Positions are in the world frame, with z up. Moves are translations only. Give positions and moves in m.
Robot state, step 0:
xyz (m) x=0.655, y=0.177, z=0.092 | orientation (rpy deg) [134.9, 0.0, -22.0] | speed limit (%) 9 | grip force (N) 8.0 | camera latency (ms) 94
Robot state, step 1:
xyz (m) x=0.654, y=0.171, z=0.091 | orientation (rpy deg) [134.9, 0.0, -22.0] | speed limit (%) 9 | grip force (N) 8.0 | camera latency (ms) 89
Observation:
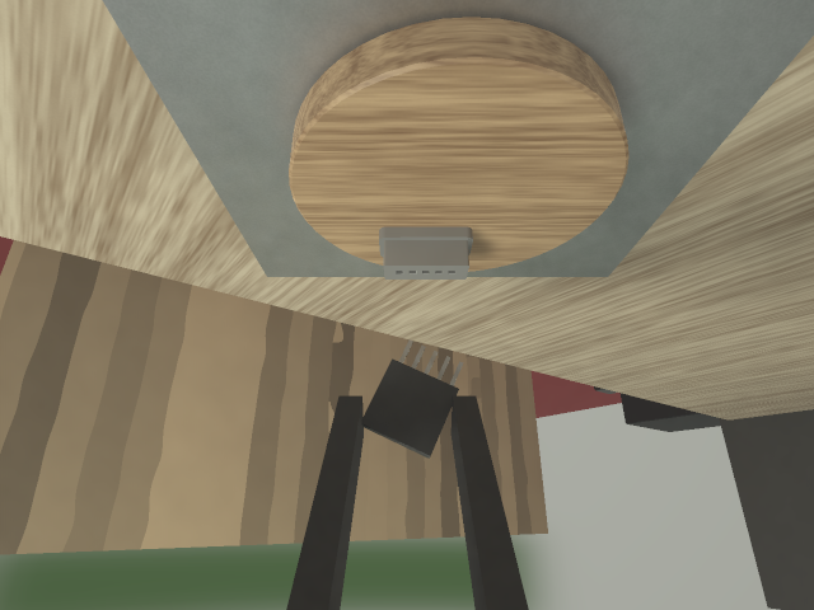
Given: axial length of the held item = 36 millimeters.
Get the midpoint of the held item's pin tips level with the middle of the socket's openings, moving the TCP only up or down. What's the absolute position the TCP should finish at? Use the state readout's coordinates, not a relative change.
x=0.654, y=0.171, z=0.061
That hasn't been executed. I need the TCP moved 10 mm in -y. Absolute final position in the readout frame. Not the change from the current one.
x=0.654, y=0.161, z=0.091
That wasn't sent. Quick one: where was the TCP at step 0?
x=0.655, y=0.177, z=0.092
